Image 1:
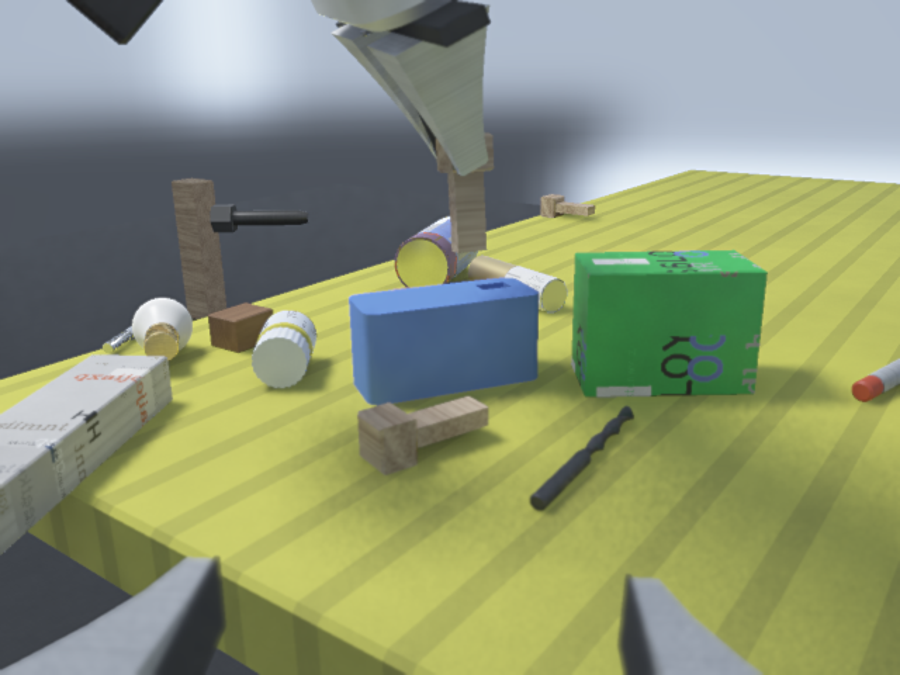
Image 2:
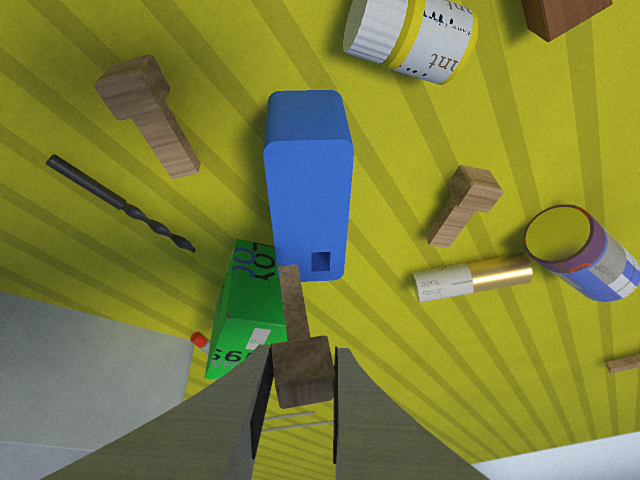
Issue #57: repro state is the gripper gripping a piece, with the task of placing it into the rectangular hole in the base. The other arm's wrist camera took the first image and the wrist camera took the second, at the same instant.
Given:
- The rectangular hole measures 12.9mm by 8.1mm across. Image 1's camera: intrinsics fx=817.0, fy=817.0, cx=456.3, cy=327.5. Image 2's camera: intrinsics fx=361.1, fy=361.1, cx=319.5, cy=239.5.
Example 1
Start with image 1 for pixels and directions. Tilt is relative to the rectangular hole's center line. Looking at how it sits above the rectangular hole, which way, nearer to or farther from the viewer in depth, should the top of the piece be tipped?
Toward the viewer
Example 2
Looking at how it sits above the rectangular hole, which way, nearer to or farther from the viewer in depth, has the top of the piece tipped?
Away from the viewer
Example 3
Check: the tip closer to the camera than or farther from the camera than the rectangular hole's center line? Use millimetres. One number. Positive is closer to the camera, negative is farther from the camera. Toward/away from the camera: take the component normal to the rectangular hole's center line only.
18.0
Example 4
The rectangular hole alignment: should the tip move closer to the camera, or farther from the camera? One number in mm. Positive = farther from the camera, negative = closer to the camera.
18.0
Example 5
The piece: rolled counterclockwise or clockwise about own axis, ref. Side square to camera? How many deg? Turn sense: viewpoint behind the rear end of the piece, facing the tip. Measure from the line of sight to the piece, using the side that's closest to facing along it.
21.3° counterclockwise
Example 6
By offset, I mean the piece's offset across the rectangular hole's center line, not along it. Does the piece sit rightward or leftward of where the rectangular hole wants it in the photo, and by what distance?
Leftward, 9.4 mm
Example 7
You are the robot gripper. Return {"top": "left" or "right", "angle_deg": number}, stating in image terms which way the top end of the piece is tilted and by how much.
{"top": "left", "angle_deg": 2.4}
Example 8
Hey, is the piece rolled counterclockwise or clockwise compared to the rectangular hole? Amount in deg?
0.0°
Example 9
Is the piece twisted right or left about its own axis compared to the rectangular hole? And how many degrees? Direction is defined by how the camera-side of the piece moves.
0.0°
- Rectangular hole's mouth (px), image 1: (493, 285)
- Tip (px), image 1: (469, 250)
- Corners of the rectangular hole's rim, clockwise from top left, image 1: (474, 285), (503, 281), (511, 286), (482, 290)
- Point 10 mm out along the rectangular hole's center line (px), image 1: (493, 262)
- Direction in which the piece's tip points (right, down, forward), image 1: [0.05, 0.98, 0.21]
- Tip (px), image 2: (288, 275)
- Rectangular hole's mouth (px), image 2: (320, 262)
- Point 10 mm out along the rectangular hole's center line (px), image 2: (322, 280)
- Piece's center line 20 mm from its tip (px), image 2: (296, 323)
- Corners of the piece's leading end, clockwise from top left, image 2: (278, 266), (297, 263), (298, 283), (280, 286)
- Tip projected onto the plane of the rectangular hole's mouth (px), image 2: (288, 238)
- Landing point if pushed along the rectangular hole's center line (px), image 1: (469, 298)
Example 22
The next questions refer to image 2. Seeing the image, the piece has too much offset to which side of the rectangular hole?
The left
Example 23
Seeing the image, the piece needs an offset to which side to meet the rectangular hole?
The right
